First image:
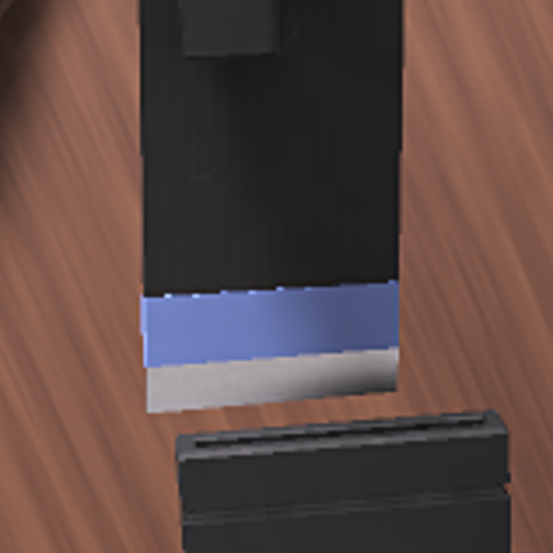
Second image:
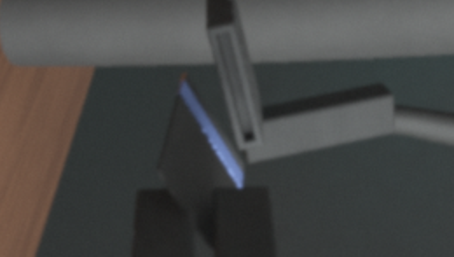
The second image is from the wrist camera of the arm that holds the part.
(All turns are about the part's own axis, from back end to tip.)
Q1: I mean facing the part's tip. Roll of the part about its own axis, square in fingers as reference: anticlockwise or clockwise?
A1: clockwise
